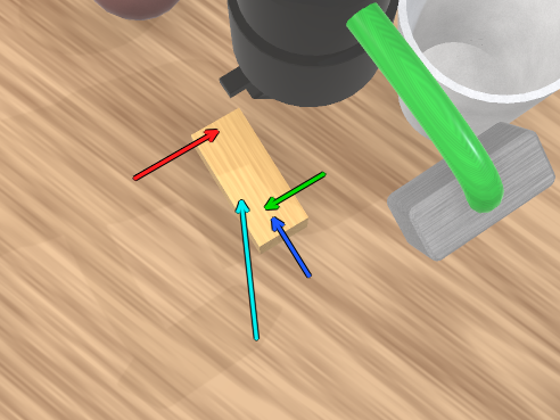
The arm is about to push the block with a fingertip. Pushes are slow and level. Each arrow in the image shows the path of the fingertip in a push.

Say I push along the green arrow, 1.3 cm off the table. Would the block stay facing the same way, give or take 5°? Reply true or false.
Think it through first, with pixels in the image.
The push goes from (323, 174) to (266, 207).
In the image, it goes mostly left.
The center of mass is at (249, 181).
The push's line passes below the center of mass.
Pushing left, below the center of mass, turns it clockwise.
Answer: false
